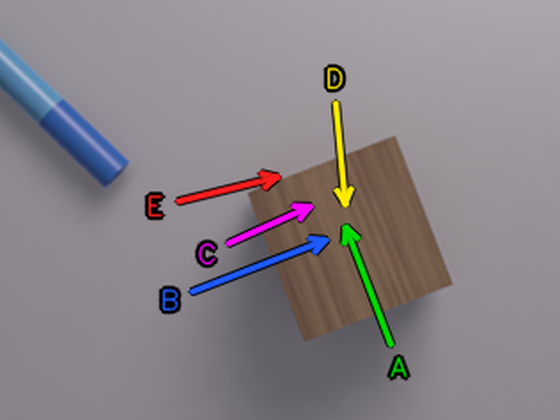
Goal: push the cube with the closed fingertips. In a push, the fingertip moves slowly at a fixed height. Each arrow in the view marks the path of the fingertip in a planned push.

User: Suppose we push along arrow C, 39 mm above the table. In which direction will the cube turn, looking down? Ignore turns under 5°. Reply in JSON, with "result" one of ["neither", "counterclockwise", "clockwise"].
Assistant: {"result": "clockwise"}
